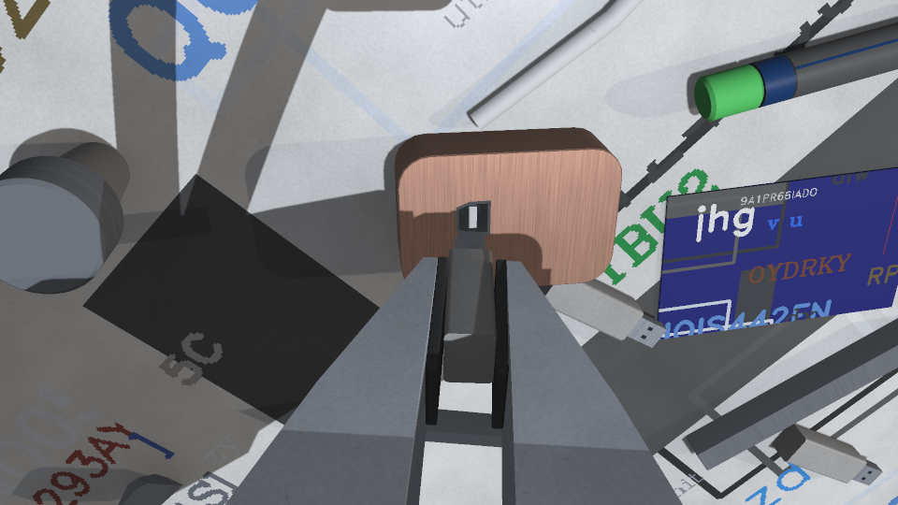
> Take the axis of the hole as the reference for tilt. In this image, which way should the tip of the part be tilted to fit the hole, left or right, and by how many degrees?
Left, 9 degrees
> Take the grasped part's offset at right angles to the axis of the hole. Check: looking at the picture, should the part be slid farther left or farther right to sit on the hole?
Farther right
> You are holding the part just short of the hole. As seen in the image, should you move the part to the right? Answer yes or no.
Yes
